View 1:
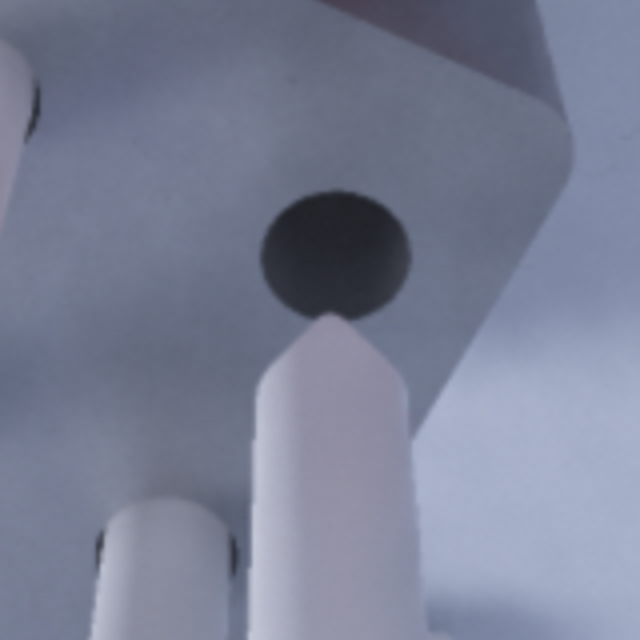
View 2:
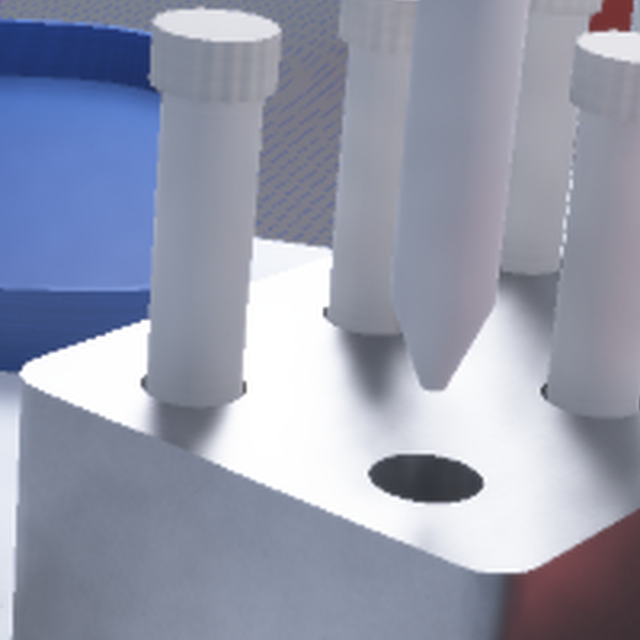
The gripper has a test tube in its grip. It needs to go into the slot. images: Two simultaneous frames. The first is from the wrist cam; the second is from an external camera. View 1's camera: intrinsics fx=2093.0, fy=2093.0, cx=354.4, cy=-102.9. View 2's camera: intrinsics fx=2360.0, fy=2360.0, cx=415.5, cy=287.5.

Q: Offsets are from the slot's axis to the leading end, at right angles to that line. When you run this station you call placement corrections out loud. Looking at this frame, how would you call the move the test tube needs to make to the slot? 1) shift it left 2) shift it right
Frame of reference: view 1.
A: 2
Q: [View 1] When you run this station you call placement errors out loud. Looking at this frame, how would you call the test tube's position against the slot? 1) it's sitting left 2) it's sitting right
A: 1
